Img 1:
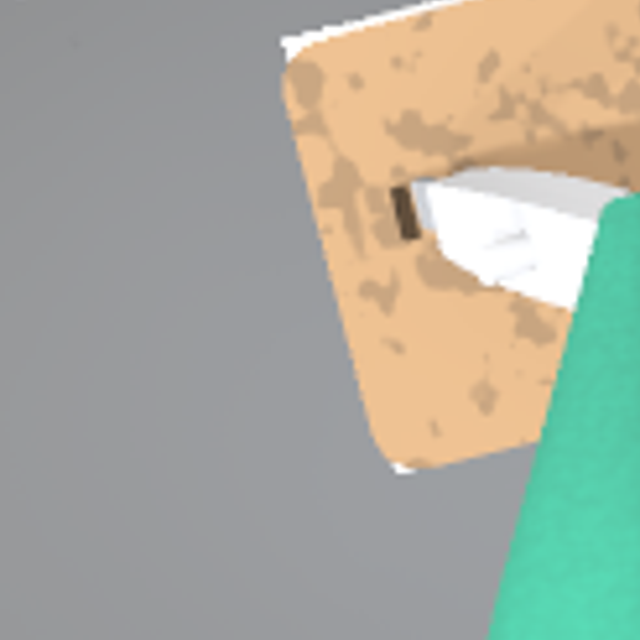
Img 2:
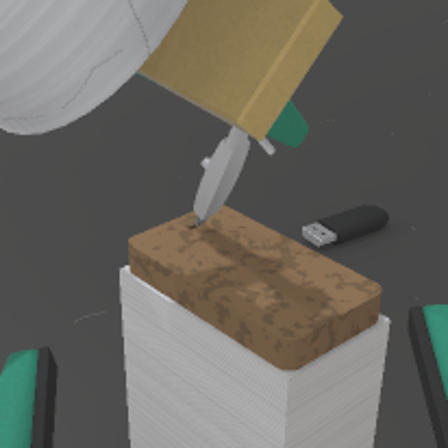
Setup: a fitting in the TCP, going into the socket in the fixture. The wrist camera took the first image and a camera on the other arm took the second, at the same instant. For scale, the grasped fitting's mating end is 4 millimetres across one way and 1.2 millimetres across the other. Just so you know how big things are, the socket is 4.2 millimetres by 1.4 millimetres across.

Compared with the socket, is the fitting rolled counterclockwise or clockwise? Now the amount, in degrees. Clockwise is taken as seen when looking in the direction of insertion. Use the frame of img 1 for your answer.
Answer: 0°

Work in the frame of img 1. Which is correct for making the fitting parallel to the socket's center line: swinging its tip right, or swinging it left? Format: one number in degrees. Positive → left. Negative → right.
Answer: -34

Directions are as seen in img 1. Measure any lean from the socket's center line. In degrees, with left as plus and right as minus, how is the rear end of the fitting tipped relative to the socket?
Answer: -34°

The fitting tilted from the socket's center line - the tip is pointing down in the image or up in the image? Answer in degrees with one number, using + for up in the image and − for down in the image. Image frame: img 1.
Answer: 3
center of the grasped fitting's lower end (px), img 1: (421, 201)
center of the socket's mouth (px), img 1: (405, 213)
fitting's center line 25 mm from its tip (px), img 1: (577, 243)
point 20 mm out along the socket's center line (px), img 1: (350, 237)
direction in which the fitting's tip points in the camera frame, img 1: [-0.50, -0.07, 0.86]
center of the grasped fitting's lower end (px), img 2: (200, 222)
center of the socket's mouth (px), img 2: (194, 226)
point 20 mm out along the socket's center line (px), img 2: (194, 158)
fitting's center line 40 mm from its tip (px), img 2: (237, 139)
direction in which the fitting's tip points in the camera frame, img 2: [-0.19, 0.40, 0.90]
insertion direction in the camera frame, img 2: [0.02, 0.84, 0.55]
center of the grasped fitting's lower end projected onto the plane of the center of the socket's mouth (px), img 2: (200, 227)
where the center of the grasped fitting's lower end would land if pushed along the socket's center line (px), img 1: (425, 200)
